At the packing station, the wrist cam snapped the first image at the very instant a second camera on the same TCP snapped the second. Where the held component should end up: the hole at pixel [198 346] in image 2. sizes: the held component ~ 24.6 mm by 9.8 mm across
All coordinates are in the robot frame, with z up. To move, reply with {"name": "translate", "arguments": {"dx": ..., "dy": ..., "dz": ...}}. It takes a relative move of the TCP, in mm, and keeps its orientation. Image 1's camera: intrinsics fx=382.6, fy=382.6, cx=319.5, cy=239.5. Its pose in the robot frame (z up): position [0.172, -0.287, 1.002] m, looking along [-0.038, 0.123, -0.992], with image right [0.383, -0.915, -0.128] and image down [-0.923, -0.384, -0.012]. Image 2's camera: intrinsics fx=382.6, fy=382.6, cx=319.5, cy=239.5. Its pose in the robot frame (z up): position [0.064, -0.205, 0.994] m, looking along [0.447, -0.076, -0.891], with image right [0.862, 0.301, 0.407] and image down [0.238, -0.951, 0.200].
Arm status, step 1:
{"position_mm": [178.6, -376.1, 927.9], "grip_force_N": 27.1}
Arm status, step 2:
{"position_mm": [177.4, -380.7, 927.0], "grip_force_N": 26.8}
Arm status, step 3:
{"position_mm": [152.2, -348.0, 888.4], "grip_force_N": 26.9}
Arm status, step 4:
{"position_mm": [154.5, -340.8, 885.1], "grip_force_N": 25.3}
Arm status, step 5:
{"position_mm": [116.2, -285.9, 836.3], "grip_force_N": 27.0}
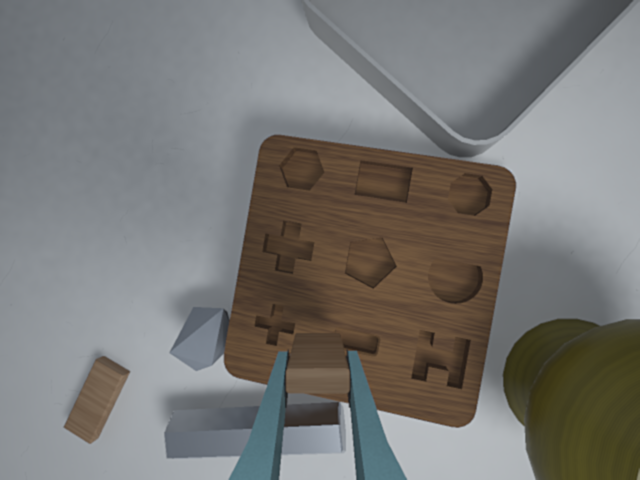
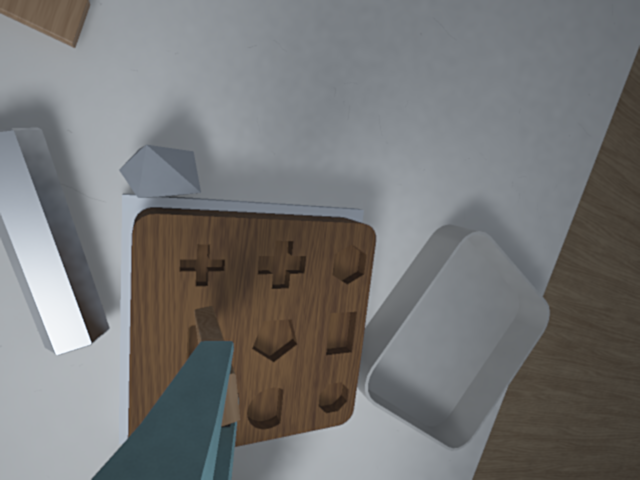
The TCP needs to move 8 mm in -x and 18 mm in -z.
{"name": "translate", "arguments": {"dx": -8.0, "dy": 0.0, "dz": -18.0}}
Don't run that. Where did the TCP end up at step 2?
[177.4, -380.7, 927.0]
